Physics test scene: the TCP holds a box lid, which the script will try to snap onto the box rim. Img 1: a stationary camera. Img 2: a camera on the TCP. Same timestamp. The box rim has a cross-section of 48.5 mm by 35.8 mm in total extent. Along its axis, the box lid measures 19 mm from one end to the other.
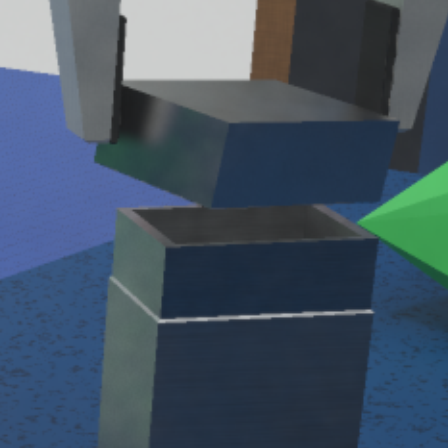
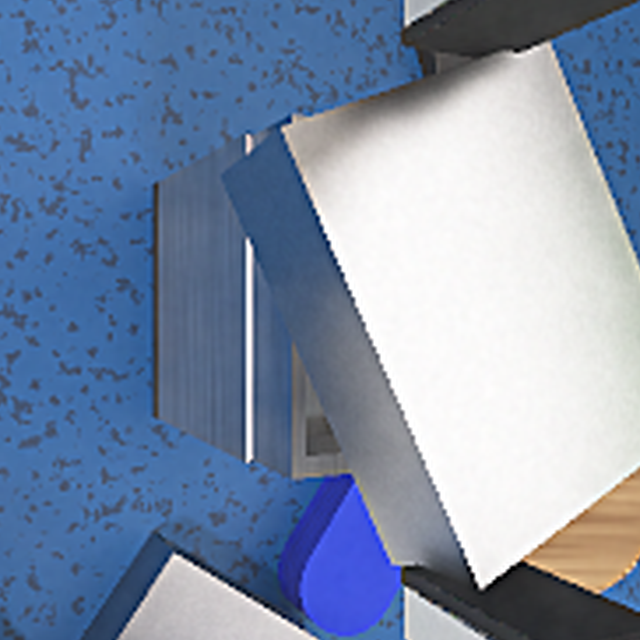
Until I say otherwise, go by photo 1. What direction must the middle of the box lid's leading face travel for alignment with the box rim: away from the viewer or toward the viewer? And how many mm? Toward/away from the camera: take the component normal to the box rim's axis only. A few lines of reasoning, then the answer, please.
Photo 1: leading end at x=235, y=182, box rim at x=243, y=222
Photo 2: leading end at x=426, y=310, box rim at x=407, y=297
Let g be the gap along the axis, d the offset away from photo 1's camera, and s the offset to the right in photo 1
s ≈ -2.6 mm
In photo 1 it looks 8.9 mm out along the axis: 0.97 g + 0.24 d = 8.9
In photo 2 it looks 2.4 mm out along the axis: 0.5 g - 0.8 d + 0.33 s = 2.4
Solving: g = 8.8 mm, d = 1.4 mm
Final answer: Toward, 1.4 mm
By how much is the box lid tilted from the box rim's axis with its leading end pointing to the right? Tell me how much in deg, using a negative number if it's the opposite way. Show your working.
Leading end at x=235, y=182
10 mm back along its center line: x=245, y=139
If it were straight, that would be at x=239, y=138
The difference has a component of 5.7 px to the right
At about 4.58 px/mm, that's 5.7 / 4.58 = 1.2 mm
Its rear end leans asin(1.2 / 10) = 7° that way, so its leading end points to the left
Final answer: -7
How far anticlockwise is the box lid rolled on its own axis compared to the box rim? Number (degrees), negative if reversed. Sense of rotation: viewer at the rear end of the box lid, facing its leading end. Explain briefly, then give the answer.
Across its leading end, its midline runs from x=178, y=160 to x=297, y=206
Matched to the box rim, that would run from x=206, y=161 to x=267, y=205
So it's rolled about 23° anticlockwise
Final answer: +23
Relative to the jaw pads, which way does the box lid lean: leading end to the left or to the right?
Left
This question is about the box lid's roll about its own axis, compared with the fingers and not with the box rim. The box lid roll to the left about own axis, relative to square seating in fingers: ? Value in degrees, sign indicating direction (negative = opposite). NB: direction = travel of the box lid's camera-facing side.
-23
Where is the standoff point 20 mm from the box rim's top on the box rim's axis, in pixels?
x=251, y=135
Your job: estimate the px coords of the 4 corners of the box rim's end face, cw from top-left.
x=116, y=208, x=315, y=200, x=379, y=238, x=165, y=247
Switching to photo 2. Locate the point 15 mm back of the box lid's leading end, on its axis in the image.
x=495, y=296
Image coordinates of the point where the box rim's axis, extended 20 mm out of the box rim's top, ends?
x=489, y=296
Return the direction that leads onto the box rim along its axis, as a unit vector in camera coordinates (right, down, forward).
[-0.45, 0.00, 0.89]
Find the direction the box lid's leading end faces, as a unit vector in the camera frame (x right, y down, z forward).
[-0.48, 0.12, 0.87]
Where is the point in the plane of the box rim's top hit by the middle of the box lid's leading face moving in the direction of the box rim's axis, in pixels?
x=394, y=310
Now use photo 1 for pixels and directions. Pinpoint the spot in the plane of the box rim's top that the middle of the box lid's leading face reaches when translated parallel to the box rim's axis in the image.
x=232, y=220
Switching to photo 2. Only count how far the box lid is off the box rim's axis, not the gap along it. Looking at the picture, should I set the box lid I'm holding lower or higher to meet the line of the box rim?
higher
